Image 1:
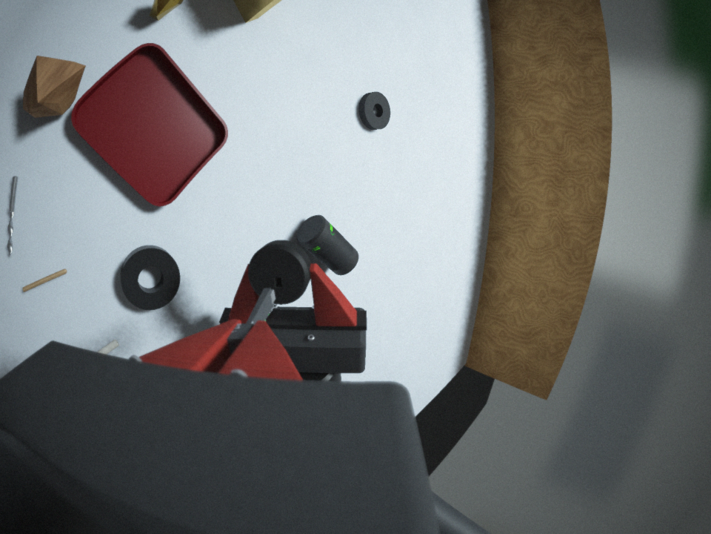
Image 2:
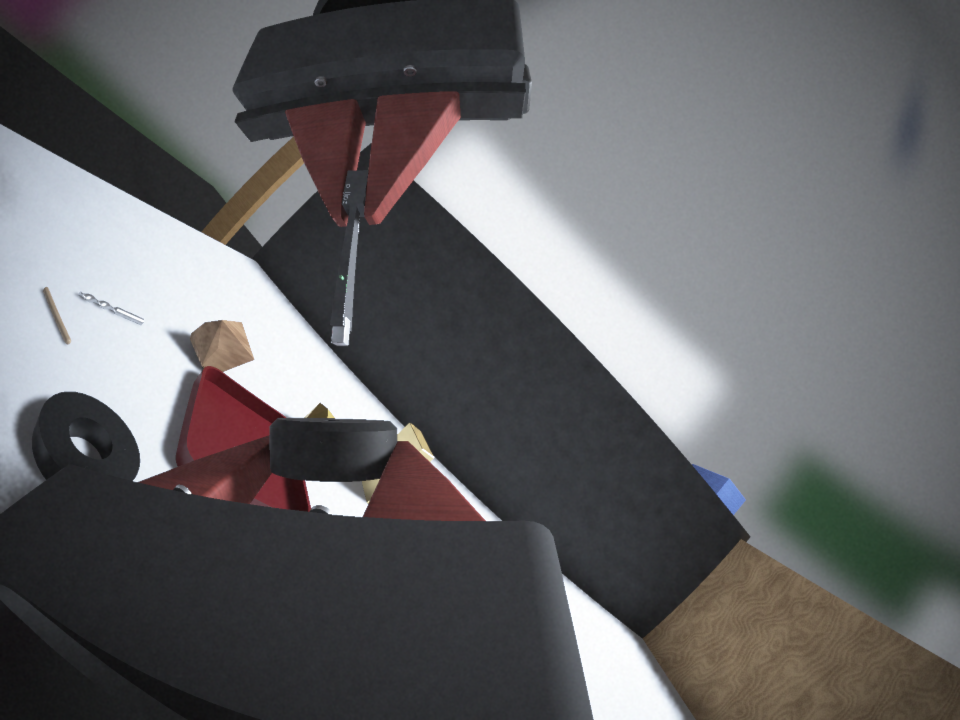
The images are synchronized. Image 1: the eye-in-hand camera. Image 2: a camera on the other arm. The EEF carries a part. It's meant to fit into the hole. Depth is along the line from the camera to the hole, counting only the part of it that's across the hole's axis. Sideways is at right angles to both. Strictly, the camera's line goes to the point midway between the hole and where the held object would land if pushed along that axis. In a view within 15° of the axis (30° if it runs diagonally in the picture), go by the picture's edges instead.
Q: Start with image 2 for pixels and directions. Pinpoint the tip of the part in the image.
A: (339, 344)

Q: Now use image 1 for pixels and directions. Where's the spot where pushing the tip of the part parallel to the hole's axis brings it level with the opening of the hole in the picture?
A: (280, 280)

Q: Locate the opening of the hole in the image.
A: (278, 282)

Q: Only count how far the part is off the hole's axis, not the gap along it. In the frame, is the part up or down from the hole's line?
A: It's up from the line in the frame.

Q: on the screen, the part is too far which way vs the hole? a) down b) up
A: b

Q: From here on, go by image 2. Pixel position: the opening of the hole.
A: (331, 420)

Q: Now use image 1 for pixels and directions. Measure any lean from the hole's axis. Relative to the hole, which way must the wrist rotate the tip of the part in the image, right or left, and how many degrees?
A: Right, 2 degrees

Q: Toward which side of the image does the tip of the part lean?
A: Left

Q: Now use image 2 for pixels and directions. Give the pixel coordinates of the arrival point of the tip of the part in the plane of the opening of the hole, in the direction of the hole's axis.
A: (337, 420)

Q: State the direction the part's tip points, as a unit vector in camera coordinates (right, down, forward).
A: [-0.03, 0.99, -0.12]

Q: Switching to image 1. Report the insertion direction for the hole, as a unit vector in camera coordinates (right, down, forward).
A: [0.00, -0.29, 0.96]

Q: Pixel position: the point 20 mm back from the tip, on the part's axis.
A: (262, 309)

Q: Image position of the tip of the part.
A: (271, 294)

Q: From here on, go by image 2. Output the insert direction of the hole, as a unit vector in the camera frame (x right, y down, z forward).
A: [0.00, 0.99, -0.11]

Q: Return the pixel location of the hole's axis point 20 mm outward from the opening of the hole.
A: (332, 355)

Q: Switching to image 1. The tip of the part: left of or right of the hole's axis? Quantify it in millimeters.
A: 1.7 mm right

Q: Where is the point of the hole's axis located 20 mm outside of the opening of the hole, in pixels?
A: (270, 294)

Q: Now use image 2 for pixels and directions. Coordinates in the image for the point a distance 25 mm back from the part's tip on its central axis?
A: (347, 267)

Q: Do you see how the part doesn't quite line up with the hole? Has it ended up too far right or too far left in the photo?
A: It's ended up too far right.
